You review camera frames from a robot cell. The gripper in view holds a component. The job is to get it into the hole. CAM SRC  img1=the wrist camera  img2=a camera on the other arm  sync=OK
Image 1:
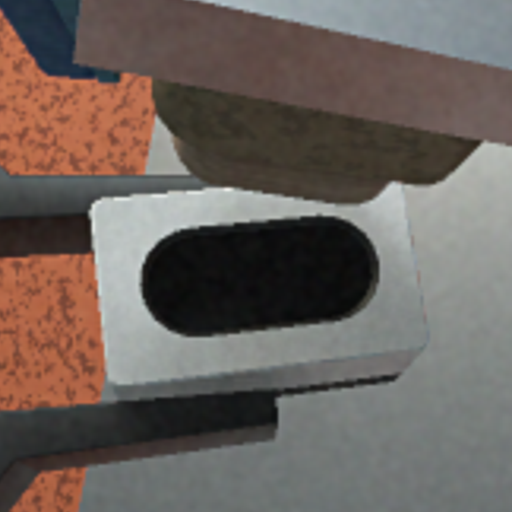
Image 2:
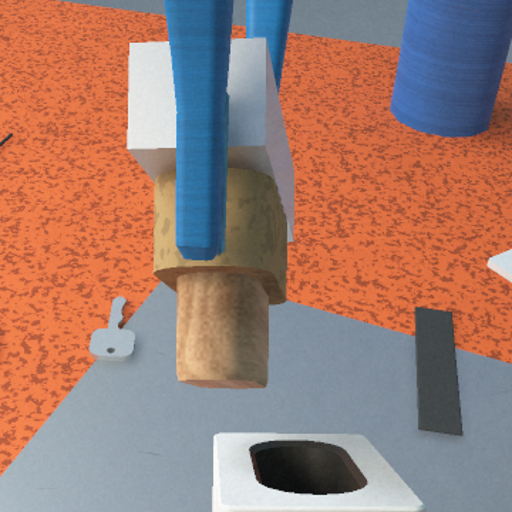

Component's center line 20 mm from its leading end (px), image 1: (327, 85)
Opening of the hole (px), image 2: (304, 463)
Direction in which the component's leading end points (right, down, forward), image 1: [-0.36, 0.27, 0.89]
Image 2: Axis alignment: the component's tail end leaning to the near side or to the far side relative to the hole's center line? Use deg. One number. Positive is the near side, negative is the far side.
-12
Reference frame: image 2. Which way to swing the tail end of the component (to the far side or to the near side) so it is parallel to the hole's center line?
Near side
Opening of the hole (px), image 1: (262, 274)
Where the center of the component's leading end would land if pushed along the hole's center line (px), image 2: (223, 457)
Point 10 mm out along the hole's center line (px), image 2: (306, 401)
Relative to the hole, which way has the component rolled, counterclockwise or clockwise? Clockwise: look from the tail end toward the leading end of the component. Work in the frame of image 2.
Clockwise
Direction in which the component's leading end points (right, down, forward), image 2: [-0.01, 1.00, -0.07]
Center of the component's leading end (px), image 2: (225, 384)
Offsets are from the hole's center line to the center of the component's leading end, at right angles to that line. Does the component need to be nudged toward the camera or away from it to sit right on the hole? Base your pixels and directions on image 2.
Toward it
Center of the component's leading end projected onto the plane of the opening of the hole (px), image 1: (276, 191)
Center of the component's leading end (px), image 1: (282, 157)
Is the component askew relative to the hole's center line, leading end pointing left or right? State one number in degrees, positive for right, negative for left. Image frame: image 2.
1
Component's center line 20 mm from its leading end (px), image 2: (226, 261)
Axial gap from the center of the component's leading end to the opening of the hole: 12 mm
